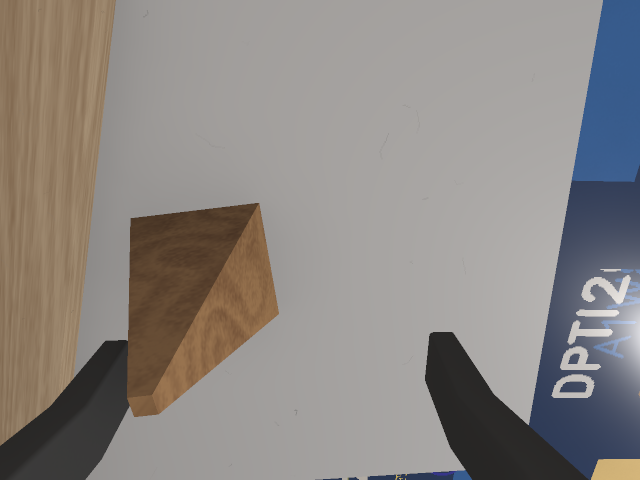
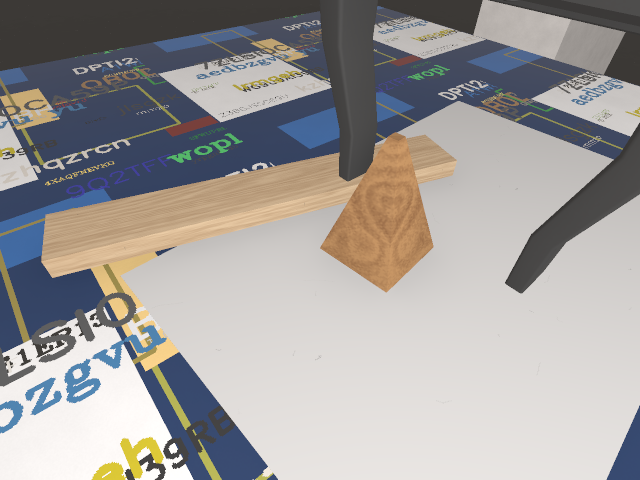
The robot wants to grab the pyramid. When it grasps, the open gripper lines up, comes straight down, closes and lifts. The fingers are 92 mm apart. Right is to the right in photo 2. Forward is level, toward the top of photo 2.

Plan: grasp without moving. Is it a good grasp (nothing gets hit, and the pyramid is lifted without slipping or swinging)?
Yes.
